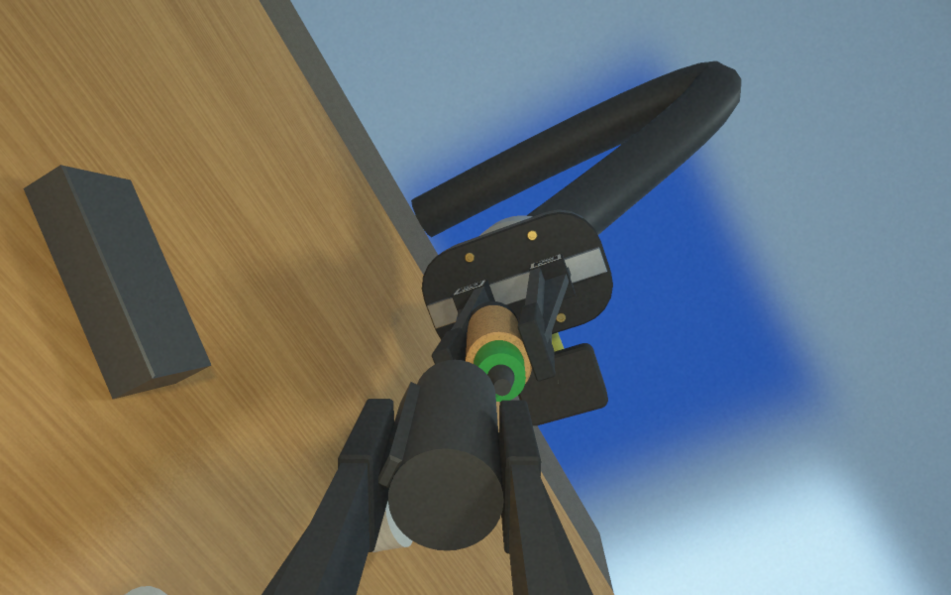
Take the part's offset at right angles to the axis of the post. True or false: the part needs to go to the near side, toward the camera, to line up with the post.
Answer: True

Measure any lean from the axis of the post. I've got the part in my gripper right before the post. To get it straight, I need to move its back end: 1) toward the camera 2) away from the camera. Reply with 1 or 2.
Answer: 1

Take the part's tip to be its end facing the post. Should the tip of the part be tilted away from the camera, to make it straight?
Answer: Yes

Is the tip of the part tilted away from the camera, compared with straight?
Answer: No

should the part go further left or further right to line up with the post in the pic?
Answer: further right

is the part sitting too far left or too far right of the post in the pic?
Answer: too far left
